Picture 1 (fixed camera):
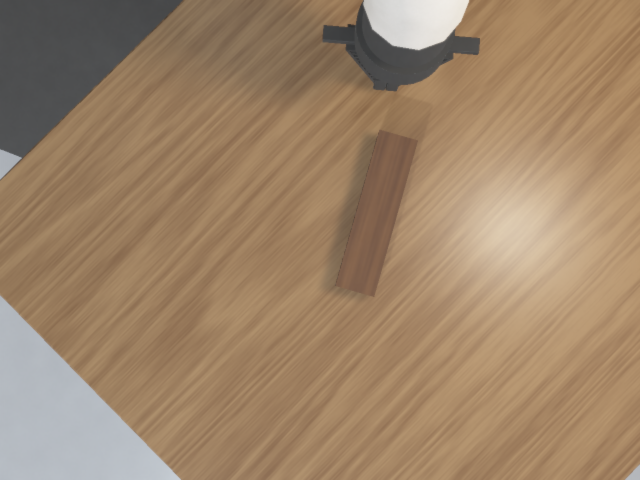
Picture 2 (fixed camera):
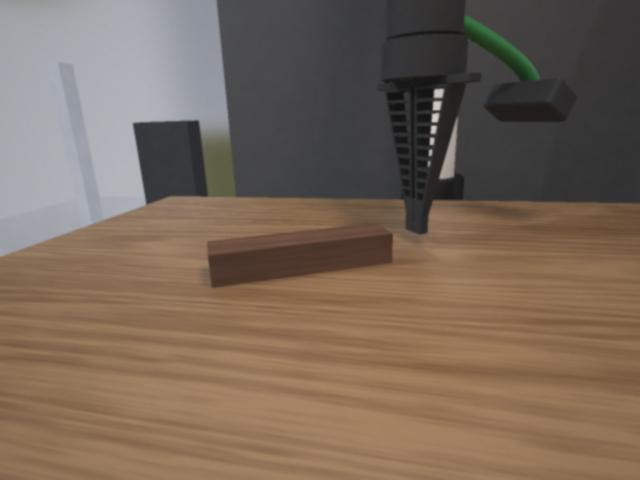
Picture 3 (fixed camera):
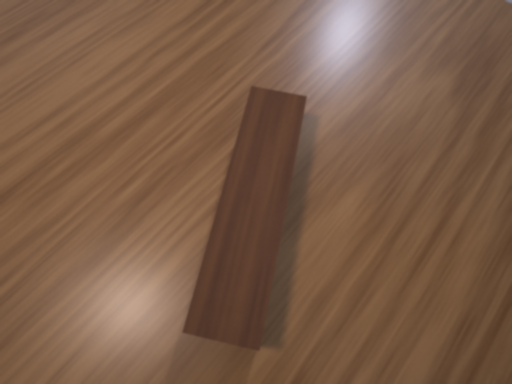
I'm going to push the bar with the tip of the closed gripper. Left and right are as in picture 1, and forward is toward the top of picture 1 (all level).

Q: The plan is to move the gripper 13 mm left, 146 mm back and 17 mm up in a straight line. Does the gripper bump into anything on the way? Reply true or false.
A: true
